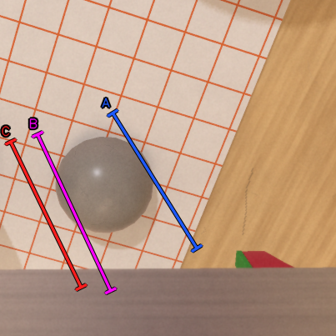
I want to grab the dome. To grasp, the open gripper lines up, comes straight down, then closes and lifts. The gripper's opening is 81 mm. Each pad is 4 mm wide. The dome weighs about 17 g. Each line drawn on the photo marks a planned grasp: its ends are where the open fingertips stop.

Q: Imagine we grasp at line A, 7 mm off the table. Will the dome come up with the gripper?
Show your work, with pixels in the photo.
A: Open fingertips: [112, 113] and [196, 248]
Way in: clear.
The fingers overlap it by 5 mm from their tips.
They only catch its edge, so the first finger pushes it aside.
Answer: No.
